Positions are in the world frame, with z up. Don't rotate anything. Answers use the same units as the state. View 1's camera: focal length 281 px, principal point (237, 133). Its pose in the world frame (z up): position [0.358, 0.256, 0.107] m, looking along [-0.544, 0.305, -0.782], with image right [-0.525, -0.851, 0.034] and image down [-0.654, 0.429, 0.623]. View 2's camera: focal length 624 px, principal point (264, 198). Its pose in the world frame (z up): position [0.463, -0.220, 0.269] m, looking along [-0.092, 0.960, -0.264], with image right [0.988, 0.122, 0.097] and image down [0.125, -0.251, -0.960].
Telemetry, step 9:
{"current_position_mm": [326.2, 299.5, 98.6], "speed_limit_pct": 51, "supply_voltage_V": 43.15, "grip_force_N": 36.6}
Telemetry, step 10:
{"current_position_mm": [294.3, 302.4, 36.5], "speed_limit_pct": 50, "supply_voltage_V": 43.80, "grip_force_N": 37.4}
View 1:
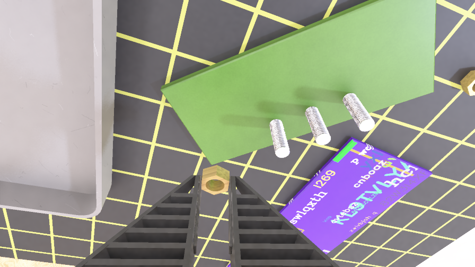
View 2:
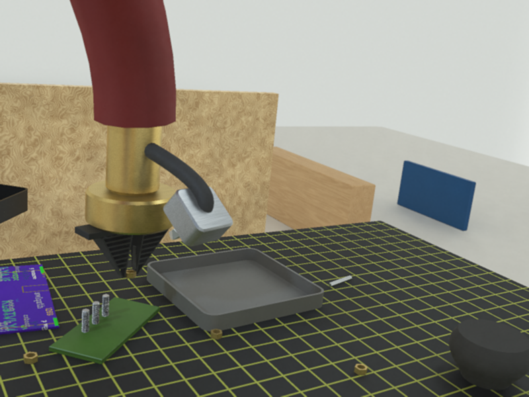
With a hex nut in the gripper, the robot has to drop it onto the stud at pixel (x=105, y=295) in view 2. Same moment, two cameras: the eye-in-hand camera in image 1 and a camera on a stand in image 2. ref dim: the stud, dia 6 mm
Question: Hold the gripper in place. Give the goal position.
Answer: [294.3, 302.4, 36.5]
